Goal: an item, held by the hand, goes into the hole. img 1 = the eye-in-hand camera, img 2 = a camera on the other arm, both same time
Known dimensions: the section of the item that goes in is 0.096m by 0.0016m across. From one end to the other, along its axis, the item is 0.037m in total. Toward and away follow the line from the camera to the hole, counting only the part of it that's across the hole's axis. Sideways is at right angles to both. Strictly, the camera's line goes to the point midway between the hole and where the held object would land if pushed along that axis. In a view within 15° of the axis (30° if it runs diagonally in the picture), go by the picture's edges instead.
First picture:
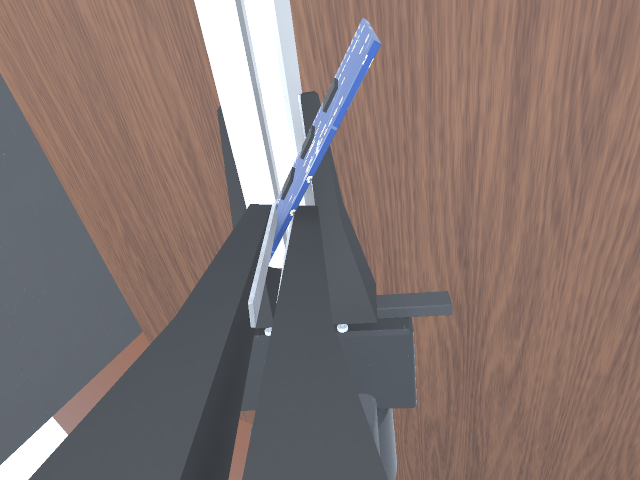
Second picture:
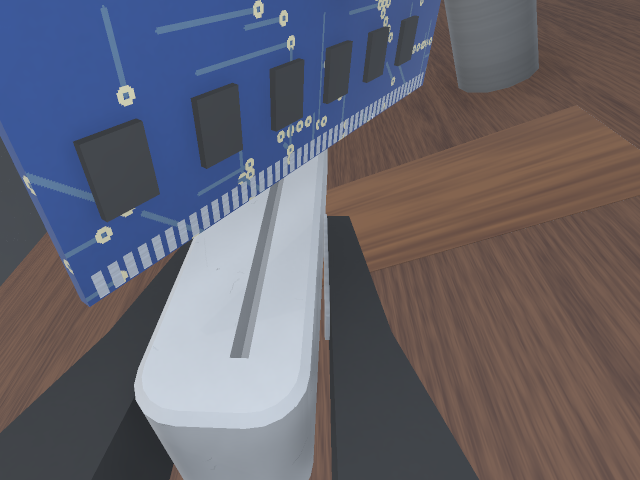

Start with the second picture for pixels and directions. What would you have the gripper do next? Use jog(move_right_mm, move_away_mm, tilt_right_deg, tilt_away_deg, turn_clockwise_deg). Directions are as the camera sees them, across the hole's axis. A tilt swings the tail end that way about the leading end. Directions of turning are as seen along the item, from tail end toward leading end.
jog(-8.3, 9.0, -3, 0, -32)
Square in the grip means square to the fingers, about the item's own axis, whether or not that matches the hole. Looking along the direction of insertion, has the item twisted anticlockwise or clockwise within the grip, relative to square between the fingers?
clockwise
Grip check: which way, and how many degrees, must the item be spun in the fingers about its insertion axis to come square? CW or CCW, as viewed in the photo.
CCW 24°
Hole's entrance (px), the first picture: (266, 138)
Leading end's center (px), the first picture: (293, 169)
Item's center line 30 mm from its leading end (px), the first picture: (284, 218)
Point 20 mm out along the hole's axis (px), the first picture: (253, 163)
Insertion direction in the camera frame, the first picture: [0.08, -0.58, 0.81]
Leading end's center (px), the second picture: (320, 150)
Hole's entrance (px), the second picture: (280, 167)
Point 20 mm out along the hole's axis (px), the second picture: (273, 74)
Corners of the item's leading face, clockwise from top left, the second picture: (101, 289), (413, 86), (418, 88), (109, 295)
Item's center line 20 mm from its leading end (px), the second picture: (326, 37)
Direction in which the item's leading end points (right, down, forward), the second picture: [-0.05, 0.76, 0.65]
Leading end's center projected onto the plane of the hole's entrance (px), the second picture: (320, 188)
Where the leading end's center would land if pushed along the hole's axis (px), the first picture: (296, 158)
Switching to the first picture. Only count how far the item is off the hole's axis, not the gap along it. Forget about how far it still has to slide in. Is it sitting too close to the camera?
No
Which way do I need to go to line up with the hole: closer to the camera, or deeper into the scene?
Closer to the camera.
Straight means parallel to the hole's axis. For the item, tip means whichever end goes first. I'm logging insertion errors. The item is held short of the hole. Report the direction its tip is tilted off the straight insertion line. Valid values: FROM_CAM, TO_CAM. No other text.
FROM_CAM
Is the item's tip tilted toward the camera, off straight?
No.
